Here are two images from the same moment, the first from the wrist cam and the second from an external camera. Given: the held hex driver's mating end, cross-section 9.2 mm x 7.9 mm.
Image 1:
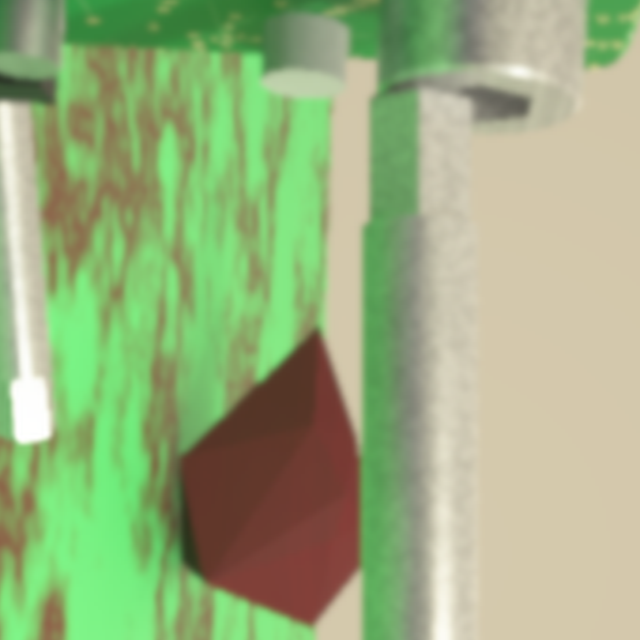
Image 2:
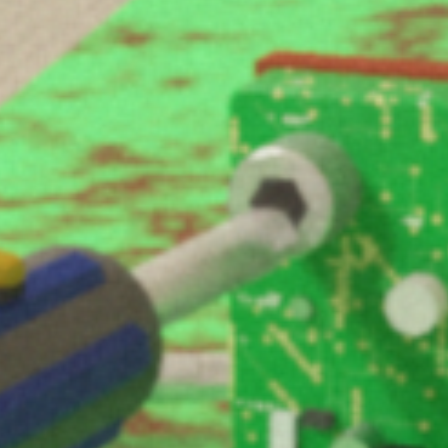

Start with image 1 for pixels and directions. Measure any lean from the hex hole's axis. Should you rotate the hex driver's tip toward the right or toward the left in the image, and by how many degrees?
Toward the right, 3°
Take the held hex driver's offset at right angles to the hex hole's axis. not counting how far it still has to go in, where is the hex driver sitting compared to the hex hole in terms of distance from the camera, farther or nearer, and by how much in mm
nearer, 1.2 mm
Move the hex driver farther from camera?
Yes
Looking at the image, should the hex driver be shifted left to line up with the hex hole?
No
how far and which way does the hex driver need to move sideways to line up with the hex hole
4.6 mm right
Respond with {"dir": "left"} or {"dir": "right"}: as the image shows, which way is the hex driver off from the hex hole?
{"dir": "left"}
